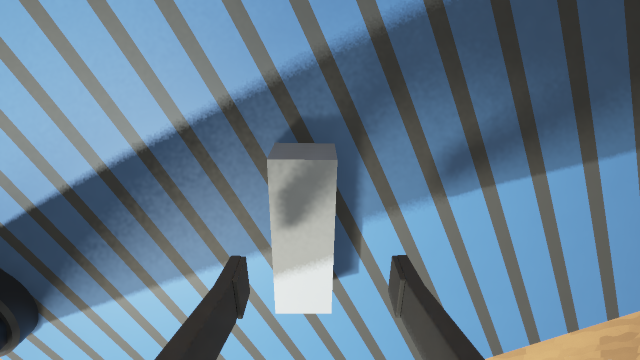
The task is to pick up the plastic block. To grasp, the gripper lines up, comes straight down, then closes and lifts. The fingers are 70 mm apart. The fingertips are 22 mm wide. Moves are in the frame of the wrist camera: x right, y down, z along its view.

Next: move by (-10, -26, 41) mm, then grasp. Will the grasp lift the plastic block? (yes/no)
yes

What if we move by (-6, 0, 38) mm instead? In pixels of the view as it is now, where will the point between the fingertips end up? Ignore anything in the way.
(308, 254)

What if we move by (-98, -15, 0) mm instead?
(121, 243)

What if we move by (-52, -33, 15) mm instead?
(224, 205)

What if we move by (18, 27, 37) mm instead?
(348, 298)
